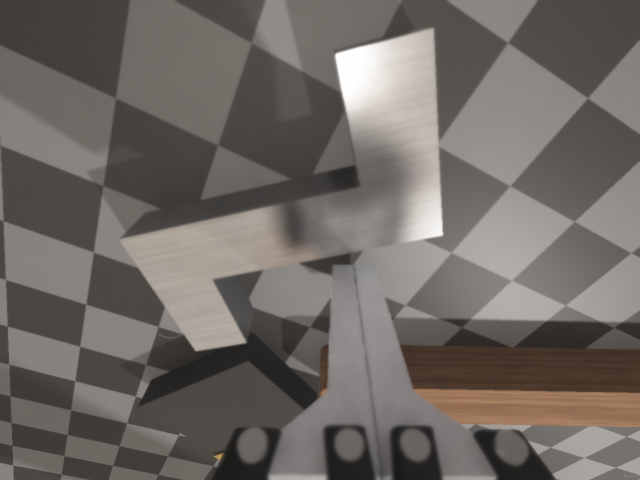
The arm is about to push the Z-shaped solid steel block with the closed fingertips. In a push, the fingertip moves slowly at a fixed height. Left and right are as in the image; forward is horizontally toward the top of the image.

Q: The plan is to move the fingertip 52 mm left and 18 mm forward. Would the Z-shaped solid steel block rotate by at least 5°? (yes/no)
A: yes

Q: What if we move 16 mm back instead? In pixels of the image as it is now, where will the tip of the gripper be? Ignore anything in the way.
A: [349, 324]

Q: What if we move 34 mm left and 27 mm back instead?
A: [250, 346]
